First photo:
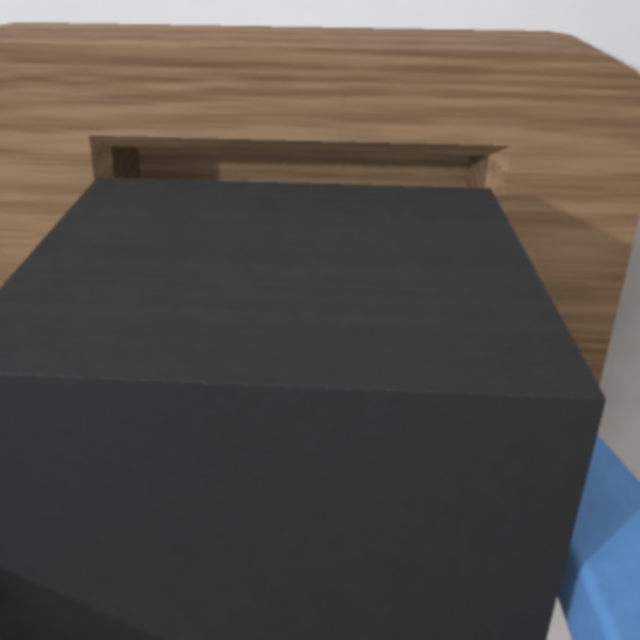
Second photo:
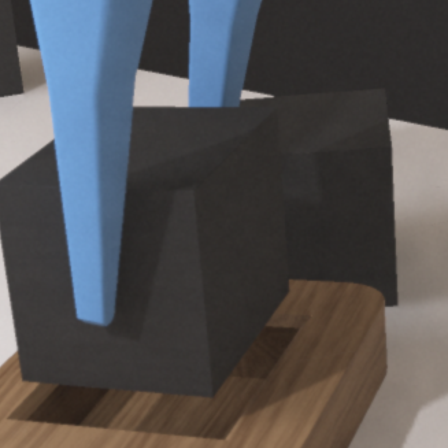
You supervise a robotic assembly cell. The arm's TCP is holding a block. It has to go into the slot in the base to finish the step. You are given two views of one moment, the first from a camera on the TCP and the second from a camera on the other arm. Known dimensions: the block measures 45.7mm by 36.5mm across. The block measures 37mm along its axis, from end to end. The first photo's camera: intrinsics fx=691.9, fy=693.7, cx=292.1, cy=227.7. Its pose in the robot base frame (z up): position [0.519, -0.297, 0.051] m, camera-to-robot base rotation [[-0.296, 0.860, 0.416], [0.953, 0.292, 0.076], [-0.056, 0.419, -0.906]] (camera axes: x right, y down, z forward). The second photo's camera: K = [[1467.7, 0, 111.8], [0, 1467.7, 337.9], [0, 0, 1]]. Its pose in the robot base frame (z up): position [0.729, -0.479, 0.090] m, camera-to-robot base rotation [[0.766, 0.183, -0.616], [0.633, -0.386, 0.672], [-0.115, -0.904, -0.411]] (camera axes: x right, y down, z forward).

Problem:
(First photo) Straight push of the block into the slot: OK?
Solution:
Yes. It's lined up and straight, so guide it straight in.

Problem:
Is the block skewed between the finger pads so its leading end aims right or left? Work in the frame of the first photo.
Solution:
right
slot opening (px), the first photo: [295, 291]
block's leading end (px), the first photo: [290, 316]
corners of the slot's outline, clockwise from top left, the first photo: [106, 151], [492, 161], [458, 413], [133, 399]
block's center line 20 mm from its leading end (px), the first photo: [278, 423]
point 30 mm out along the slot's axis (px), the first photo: [278, 448]
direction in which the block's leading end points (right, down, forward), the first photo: [0.06, -0.42, 0.91]
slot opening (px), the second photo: [165, 364]
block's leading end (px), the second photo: [161, 334]
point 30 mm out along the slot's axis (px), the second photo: [149, 216]
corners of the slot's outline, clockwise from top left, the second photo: [120, 308], [299, 318], [221, 433], [20, 414]
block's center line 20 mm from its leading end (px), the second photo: [150, 235]
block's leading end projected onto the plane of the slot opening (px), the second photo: [164, 365]
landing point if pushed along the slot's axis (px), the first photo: [293, 291]
